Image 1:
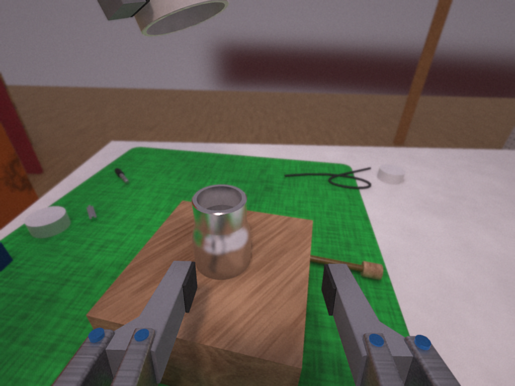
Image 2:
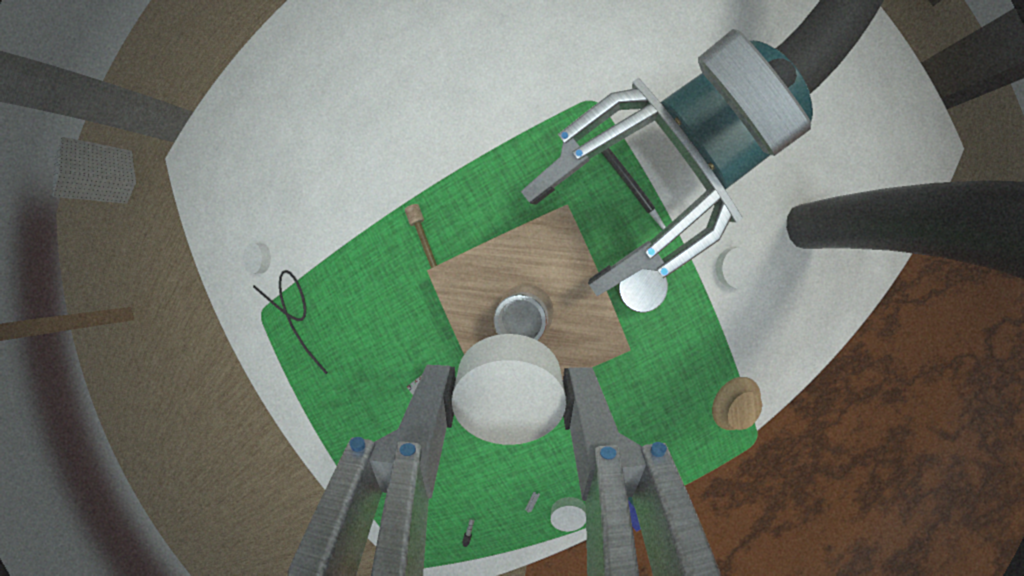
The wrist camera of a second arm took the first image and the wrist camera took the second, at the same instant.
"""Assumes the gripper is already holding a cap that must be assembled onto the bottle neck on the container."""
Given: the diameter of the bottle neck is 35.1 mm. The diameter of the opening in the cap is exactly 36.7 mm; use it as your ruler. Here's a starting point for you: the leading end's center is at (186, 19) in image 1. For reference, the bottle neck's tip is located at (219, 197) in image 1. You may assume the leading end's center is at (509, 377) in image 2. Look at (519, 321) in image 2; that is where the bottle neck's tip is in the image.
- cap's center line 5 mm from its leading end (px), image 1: (181, 6)
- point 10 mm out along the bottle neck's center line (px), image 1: (218, 184)
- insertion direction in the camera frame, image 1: [-0.03, 0.84, 0.54]
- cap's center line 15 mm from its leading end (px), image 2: (508, 402)
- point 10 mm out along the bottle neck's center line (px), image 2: (518, 323)
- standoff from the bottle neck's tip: 94.5 mm
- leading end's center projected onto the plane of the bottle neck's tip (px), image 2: (529, 332)
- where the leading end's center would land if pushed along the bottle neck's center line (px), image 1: (203, 198)

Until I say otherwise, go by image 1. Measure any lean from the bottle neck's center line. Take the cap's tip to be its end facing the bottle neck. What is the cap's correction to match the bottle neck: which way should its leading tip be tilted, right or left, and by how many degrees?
Left, 18 degrees

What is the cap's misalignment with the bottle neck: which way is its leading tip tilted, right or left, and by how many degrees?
Right, 18 degrees

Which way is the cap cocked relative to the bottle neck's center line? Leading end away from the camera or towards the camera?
towards

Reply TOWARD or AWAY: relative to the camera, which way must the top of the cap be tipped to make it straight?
TOWARD

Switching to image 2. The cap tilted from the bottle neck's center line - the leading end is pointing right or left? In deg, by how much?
left, 7°
